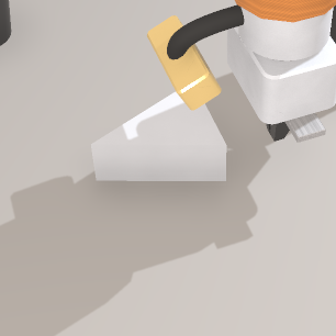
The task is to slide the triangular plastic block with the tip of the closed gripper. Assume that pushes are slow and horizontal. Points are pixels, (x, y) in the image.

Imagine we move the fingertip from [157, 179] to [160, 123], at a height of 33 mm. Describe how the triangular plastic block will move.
It slides, and turns clockwise by about 30° (seen from above).

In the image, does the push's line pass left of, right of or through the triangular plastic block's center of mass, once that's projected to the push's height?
Left of it

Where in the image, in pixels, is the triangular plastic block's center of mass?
[171, 141]
